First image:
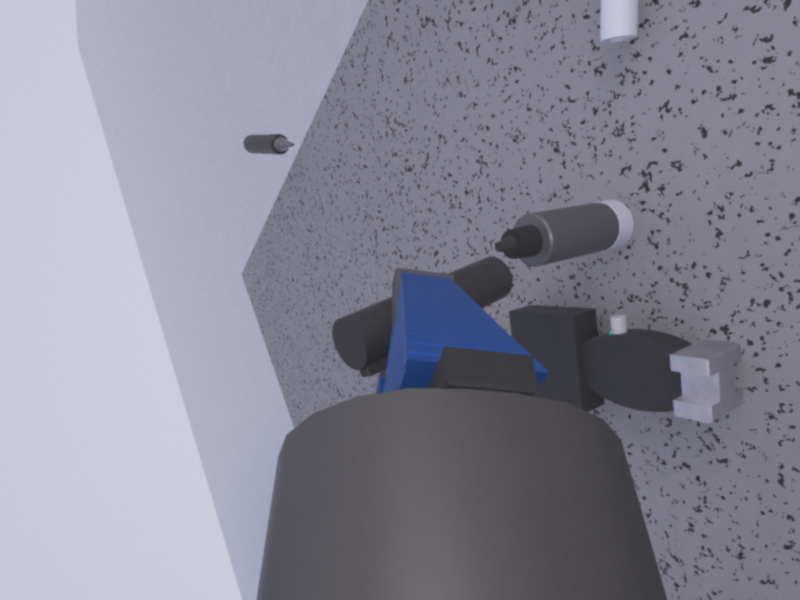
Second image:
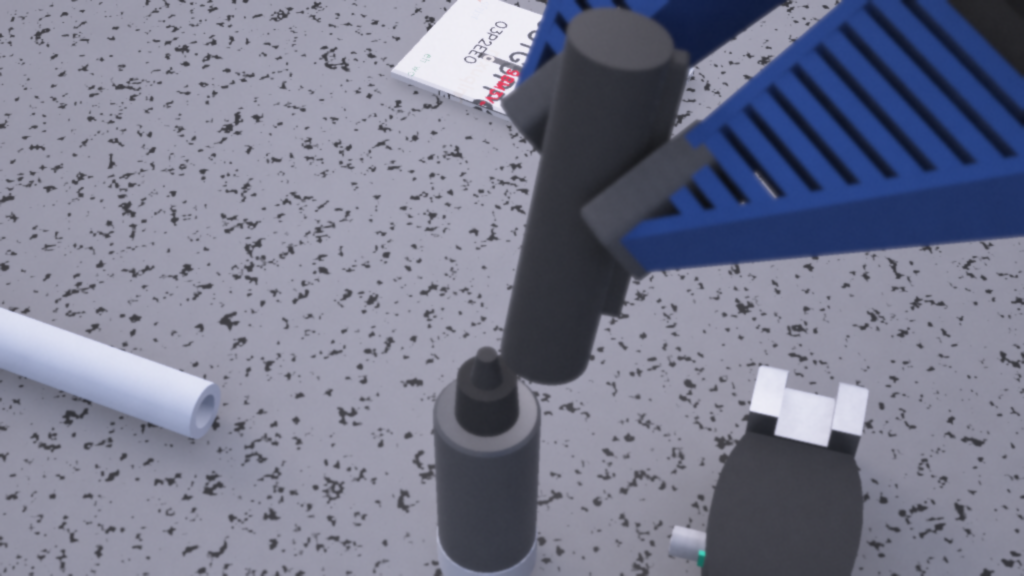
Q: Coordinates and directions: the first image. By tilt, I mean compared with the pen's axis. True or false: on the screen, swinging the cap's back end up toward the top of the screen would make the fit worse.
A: False
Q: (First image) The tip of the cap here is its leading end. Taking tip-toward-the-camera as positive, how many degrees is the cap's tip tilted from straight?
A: -5.7 degrees
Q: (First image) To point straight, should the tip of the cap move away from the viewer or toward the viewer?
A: toward
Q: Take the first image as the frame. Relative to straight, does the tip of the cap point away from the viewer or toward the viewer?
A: away
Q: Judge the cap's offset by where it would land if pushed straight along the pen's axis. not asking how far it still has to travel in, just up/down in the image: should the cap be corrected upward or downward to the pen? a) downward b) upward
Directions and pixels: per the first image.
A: b
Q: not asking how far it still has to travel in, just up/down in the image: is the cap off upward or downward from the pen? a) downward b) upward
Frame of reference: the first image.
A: a
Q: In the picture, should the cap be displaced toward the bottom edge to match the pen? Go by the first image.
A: No
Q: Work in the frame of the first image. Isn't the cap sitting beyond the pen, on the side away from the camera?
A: Yes
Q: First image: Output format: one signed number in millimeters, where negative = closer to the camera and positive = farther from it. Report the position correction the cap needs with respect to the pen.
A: -1
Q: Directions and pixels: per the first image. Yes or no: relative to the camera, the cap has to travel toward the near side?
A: Yes
